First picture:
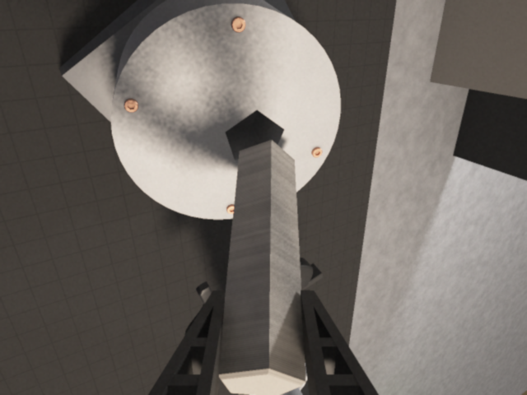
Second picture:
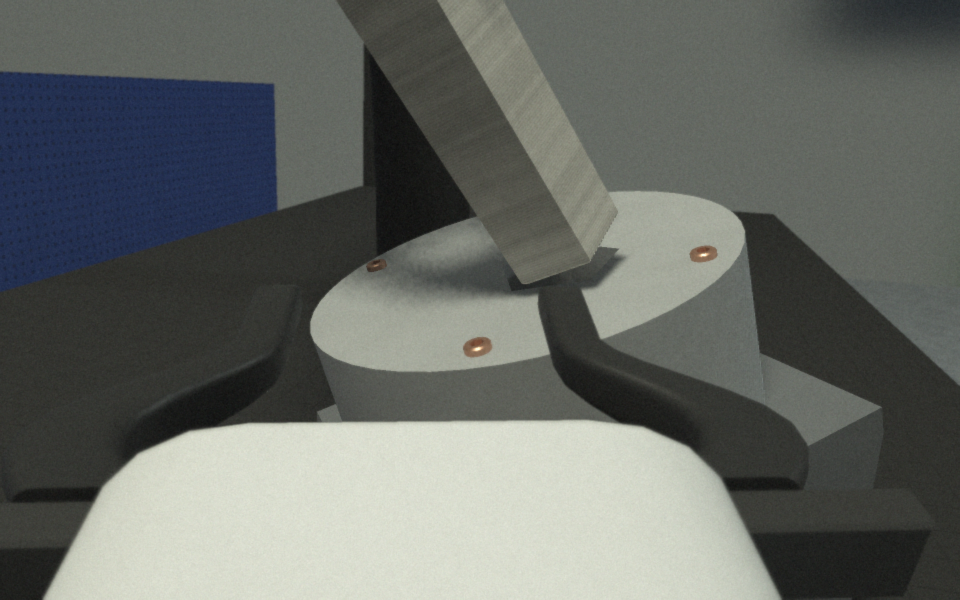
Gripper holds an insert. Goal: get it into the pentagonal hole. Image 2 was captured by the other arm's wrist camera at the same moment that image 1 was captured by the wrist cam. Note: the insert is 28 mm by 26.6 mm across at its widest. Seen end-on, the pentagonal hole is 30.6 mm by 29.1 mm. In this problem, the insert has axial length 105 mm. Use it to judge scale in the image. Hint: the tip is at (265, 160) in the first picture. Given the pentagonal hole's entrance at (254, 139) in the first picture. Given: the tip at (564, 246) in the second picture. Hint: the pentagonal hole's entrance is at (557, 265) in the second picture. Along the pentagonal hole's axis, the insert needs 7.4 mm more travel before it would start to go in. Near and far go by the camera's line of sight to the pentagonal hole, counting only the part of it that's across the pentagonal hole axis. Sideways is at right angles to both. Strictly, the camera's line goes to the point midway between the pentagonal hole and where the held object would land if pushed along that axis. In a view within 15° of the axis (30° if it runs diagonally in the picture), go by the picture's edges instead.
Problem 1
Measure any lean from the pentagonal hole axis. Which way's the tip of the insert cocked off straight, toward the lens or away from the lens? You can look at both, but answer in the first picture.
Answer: Toward
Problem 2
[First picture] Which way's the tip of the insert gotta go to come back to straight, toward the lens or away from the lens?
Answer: Away
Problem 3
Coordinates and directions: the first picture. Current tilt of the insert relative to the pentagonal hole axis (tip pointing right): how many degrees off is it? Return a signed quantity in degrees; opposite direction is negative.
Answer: 19
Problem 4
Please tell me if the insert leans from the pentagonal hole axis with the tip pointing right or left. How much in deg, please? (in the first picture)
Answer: right, 19°
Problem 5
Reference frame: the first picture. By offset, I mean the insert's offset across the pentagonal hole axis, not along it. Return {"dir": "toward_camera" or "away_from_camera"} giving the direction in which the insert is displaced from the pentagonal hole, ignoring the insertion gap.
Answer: {"dir": "away_from_camera"}
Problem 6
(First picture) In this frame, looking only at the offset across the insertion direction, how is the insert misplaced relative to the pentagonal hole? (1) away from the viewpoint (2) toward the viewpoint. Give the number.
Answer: 1
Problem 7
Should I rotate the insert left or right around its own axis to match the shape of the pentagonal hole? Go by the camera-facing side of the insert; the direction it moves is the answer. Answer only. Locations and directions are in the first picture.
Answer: left
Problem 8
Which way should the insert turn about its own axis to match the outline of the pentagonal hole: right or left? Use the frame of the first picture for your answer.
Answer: left
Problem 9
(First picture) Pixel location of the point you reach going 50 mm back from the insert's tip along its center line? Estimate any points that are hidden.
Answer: (263, 242)
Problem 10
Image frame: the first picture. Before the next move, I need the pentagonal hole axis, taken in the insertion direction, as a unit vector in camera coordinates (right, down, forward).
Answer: [-0.25, -0.59, 0.77]
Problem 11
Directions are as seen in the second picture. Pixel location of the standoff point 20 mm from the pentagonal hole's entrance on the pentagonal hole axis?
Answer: (540, 188)
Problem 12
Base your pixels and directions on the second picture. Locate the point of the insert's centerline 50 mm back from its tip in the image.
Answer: (452, 61)
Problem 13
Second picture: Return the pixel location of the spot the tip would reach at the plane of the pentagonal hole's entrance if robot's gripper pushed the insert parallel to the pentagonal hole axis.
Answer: (570, 274)
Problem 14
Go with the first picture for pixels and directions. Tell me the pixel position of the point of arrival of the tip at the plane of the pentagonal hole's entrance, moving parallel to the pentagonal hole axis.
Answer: (261, 153)
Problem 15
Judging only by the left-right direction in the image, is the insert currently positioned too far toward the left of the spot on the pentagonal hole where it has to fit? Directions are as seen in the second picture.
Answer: No
